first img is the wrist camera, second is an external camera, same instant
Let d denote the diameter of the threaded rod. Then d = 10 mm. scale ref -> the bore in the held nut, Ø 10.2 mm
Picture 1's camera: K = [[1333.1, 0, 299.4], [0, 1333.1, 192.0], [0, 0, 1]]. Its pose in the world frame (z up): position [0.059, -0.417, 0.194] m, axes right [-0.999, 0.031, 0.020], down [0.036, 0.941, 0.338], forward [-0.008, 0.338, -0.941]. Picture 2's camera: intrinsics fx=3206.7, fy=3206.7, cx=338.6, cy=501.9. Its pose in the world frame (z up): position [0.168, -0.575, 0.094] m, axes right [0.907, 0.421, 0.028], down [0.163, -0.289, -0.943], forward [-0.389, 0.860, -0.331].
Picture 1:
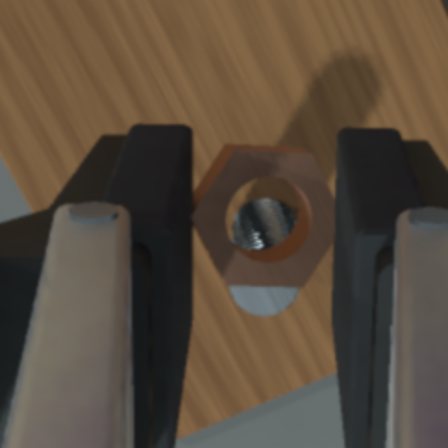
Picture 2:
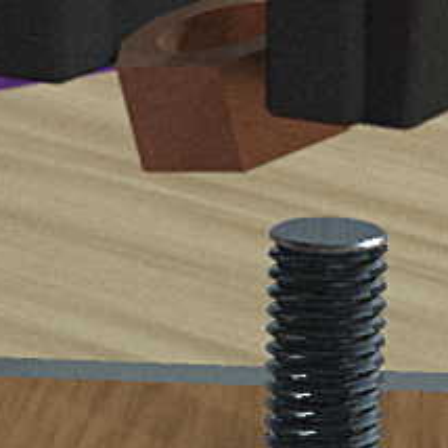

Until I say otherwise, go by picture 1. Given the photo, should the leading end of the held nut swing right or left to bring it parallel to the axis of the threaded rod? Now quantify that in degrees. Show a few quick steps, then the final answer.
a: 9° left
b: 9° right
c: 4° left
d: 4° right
Leading end at (258, 209)
10 mm back along its center line: (271, 221)
If it were straight, that would be at (257, 239)
The difference has a component of 13.9 px right
At about 8.59 px/mm, that's 13.9 / 8.59 = 1.6 mm
Its tail end leans asin(1.6 / 10) = 9° that way, so its leading end points left
=> b

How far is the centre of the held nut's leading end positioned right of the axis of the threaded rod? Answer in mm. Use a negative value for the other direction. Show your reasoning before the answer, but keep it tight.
Leading end at (258, 209), threaded rod at (264, 284)
Gap along the axis ≈ 11.1 mm
Pushed straight on, it lands at (258, 180)
Its miss has a component of 7.4 px left
Scale that way ≈ 7.5 px/mm
Offset = 7.4 / 7.5 = 1.0 mm
=> -1.0

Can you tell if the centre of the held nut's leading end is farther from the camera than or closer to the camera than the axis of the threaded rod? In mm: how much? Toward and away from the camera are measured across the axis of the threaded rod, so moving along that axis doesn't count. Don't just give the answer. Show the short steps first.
Picture 1: leading end at (258, 209), threaded rod at (264, 284)
Picture 2: leading end at (249, 131), threaded rod at (328, 230)
Let g be the gap along the axis, d the offset away from picture 1's camera, and s the offset to the right in picture 1
s ≈ -1.0 mm
In picture 1 it looks -9.3 mm out along the axis: 0.4 g + 0.92 d + 0.01 s = -9.3
In picture 2 it looks 7.3 mm out along the axis: 0.97 g + 0.22 d + 0.12 s = 7.3
Solving: g = 11.0 mm, d = -14.9 mm
=> 14.9 mm closer

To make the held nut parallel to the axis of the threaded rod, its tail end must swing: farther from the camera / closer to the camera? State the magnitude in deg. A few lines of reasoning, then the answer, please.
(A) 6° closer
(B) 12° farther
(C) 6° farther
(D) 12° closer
Leading end at (258, 209)
10 mm back along its center line: (271, 221)
If it were straight, that would be at (257, 239)
The difference has a component of 17.0 px closer to the camera
At about 8.0 px/mm, that's 17.0 / 8.0 = 2.1 mm
Its tail end leans asin(2.1 / 10) = 12° that way, so its leading end points farther from the camera
=> B
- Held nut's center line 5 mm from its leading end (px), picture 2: (234, 70)
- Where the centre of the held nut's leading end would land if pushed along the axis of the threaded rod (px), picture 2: (247, 272)

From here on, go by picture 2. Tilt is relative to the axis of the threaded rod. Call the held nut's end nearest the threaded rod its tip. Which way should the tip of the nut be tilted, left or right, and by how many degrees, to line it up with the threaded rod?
Left, 14 degrees

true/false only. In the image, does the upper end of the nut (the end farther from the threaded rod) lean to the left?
true
